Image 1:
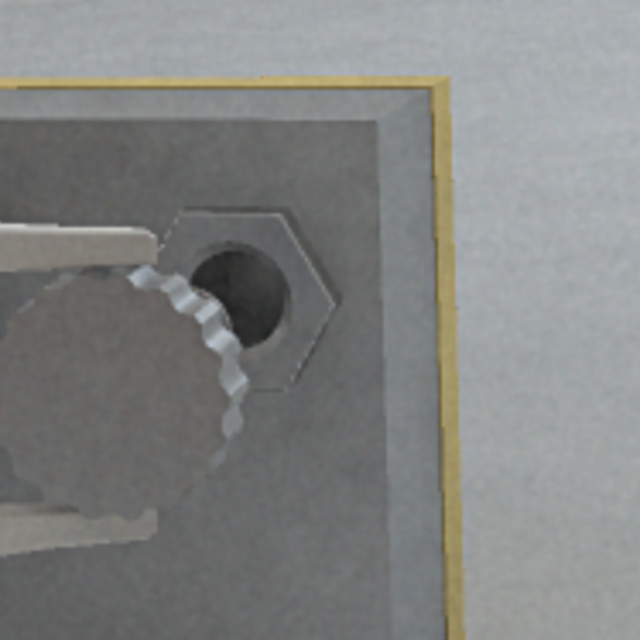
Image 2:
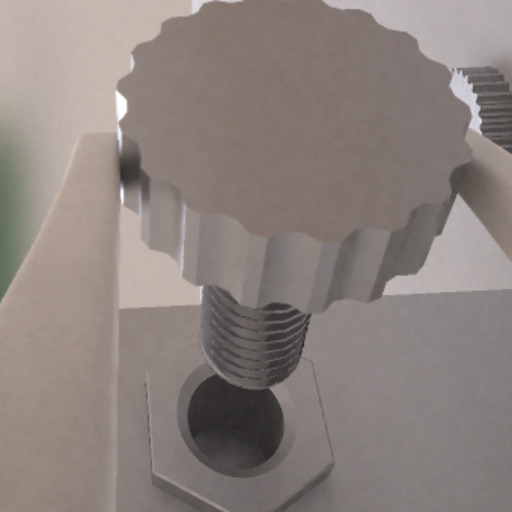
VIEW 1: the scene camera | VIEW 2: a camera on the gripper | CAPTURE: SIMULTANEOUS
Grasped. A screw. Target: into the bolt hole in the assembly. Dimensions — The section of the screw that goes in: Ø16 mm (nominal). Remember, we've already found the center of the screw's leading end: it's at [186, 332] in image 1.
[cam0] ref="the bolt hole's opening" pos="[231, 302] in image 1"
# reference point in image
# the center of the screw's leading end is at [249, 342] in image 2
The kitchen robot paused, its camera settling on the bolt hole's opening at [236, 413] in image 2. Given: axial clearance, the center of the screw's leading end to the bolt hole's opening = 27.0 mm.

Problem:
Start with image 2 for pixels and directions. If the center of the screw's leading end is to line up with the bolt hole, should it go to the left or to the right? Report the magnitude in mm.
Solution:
0.1 mm right

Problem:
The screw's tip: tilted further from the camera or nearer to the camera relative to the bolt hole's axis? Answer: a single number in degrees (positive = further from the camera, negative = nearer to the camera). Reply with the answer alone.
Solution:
-3

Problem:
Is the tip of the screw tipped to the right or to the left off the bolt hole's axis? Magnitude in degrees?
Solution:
1 degree right
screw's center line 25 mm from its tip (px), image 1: [149, 362]
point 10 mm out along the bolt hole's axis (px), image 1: [215, 313]
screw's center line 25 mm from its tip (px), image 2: [265, 244]
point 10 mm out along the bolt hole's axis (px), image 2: [241, 389]
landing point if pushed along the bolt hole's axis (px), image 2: [235, 413]
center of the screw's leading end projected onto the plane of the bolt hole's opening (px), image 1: [231, 301]
